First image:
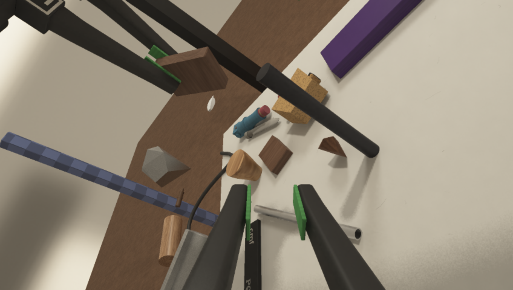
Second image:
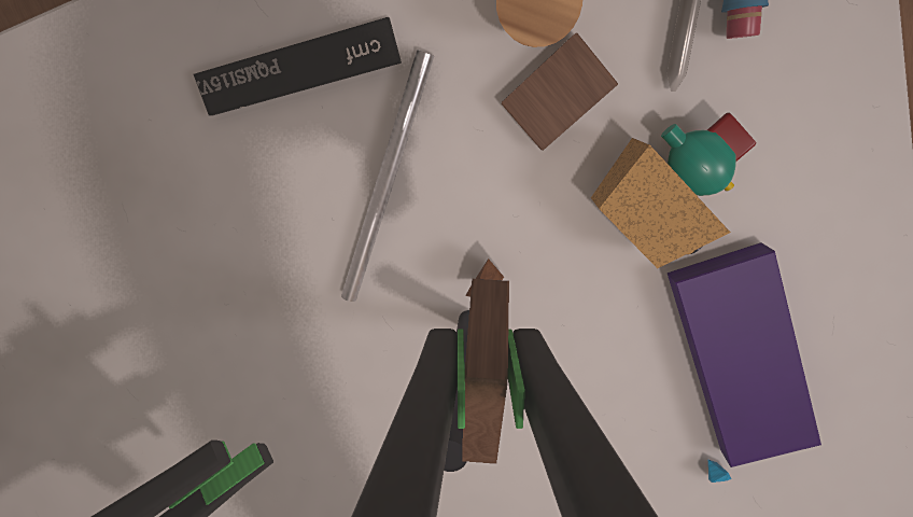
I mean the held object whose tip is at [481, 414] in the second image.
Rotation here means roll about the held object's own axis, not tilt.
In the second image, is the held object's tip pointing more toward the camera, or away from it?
Away
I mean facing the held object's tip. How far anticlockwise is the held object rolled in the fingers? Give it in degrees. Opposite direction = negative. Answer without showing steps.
5
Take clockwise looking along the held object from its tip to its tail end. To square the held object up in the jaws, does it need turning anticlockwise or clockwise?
Clockwise
